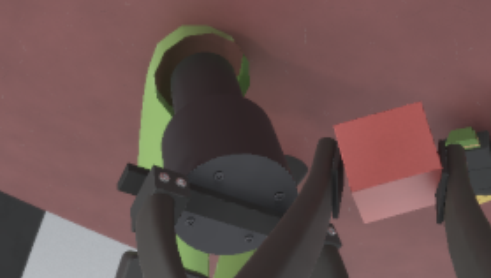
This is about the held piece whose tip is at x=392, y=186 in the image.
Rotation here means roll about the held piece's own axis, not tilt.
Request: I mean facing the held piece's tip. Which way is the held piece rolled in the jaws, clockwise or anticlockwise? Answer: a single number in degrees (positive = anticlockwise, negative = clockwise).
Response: -18
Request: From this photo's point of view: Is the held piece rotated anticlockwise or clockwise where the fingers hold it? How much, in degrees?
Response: anticlockwise, 18°
